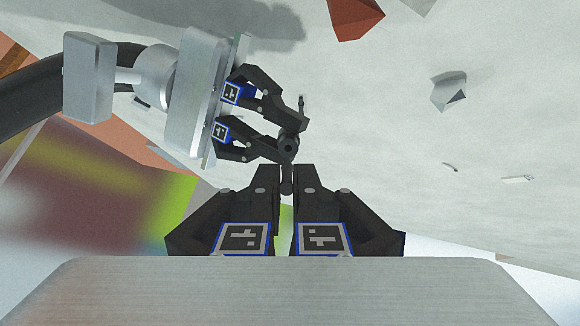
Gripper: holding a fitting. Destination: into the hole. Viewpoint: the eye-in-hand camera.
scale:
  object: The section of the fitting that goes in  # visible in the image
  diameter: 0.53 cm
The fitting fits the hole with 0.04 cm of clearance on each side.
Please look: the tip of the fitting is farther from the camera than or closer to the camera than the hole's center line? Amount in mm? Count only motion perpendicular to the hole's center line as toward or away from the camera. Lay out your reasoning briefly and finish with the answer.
Tip at [287, 160], hole at [288, 148]
Gap along the axis ≈ 29.4 mm
Pushed straight in, it lands at [288, 146]
Its miss has a component of 2.1 px closer to the camera
Scale that way ≈ 1.18 px/mm
Offset = 2.1 / 1.18 = 1.8 mm
=> Closer, 1.8 mm
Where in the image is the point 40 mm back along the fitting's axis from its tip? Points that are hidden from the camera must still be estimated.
[286, 188]
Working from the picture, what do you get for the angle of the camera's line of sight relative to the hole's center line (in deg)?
20°
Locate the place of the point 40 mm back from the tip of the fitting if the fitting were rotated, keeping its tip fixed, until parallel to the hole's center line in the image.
[286, 188]
